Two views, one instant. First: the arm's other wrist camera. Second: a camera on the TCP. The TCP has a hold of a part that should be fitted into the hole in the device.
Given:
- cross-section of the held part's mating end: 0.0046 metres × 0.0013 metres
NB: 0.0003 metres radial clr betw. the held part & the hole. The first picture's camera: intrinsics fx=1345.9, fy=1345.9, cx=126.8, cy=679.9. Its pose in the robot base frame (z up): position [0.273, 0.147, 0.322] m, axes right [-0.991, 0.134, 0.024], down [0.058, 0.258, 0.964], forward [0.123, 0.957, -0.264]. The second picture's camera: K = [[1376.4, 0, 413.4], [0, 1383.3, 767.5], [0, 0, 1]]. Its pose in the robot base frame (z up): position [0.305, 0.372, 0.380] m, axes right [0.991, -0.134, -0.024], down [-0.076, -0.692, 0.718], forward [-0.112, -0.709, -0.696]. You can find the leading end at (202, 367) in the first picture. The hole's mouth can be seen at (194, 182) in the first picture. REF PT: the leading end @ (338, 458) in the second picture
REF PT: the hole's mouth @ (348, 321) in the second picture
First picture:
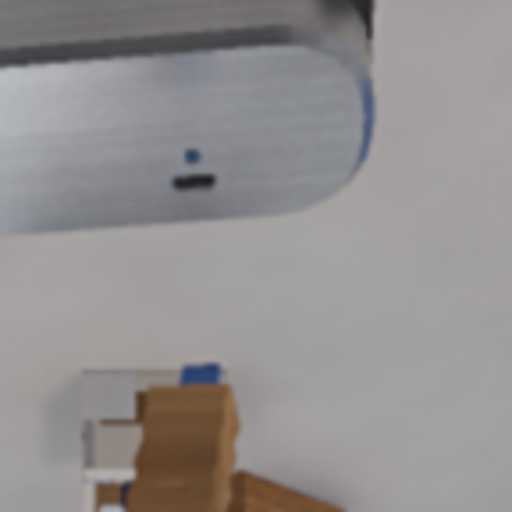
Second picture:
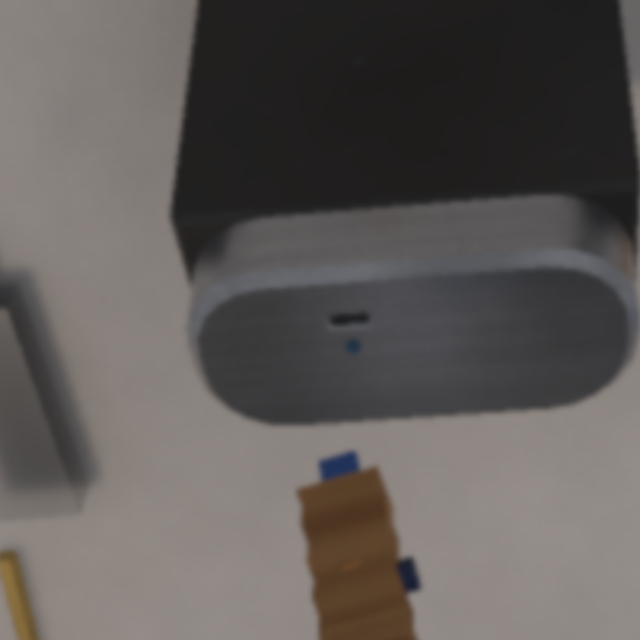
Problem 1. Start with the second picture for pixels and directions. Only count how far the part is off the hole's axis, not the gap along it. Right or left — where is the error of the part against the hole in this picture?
Left
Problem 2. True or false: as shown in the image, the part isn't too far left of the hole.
False
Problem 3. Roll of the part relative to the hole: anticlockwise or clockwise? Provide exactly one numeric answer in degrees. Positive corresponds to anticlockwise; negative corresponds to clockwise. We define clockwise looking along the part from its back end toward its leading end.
8
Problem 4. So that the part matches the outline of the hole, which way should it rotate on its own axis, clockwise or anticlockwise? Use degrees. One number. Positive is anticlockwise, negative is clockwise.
-8
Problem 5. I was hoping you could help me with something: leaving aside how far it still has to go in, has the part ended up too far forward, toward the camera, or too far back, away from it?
forward
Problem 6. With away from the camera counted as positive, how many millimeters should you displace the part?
4 mm
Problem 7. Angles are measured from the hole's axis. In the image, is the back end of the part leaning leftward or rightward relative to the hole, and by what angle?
Rightward, 9°
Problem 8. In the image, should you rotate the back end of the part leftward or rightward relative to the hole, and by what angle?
Leftward, 9°
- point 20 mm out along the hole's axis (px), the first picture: (198, 302)
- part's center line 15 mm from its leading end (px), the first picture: (184, 470)
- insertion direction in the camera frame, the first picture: [0.00, -0.87, 0.50]
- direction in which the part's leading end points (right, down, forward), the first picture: [0.16, -0.86, 0.48]
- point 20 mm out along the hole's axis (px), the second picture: (345, 441)
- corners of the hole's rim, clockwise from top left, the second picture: (327, 316), (368, 313), (370, 325), (329, 328)
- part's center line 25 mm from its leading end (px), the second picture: (369, 636)
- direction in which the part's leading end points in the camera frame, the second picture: [-0.16, -0.85, 0.50]
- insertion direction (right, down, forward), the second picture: [0.00, -0.87, 0.50]
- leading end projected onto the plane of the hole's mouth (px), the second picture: (343, 296)
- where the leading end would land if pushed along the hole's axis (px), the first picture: (196, 208)
